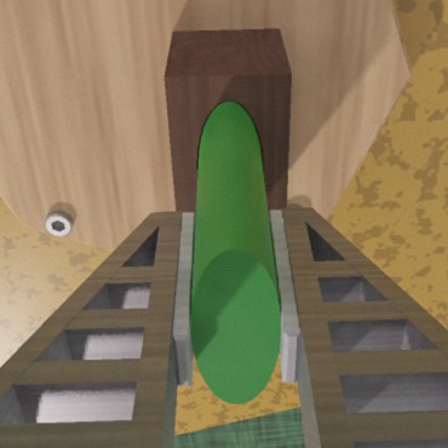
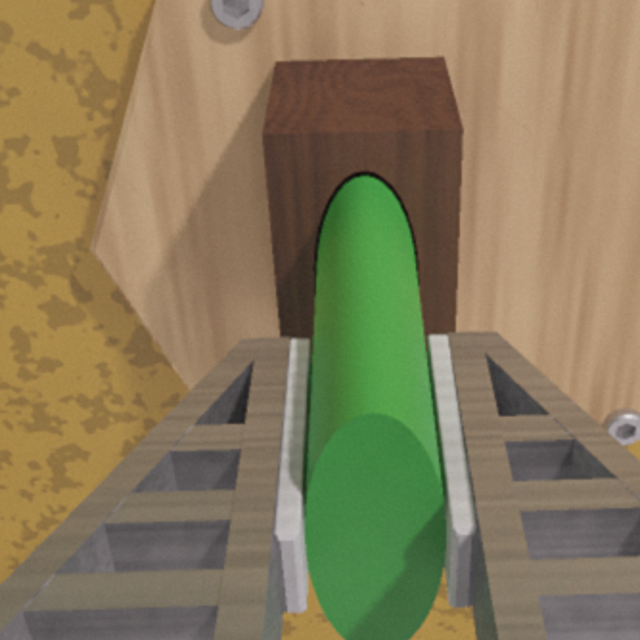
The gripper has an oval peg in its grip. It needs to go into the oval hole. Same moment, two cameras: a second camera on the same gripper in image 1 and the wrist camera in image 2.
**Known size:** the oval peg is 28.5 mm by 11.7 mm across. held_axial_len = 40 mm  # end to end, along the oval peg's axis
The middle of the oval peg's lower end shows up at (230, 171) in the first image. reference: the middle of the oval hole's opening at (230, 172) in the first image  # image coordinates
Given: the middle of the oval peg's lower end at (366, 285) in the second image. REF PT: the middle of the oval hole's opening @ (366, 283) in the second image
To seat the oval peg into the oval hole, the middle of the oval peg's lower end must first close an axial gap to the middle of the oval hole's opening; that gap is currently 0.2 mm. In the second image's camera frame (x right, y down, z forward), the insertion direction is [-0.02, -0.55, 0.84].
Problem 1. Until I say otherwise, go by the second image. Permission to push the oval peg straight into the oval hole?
Yes. It's lined up and straight, so guide it straight in.
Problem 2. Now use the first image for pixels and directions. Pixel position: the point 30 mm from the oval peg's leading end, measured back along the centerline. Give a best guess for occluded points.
(234, 282)
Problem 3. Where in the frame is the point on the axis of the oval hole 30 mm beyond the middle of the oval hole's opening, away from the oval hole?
(234, 282)
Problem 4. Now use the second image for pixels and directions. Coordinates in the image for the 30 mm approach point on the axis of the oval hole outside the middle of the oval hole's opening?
(372, 458)
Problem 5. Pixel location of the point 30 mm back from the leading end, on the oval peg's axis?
(372, 461)
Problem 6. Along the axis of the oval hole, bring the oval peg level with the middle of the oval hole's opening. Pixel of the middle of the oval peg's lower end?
(366, 284)
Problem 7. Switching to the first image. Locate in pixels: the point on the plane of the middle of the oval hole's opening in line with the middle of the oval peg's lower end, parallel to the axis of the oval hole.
(230, 171)
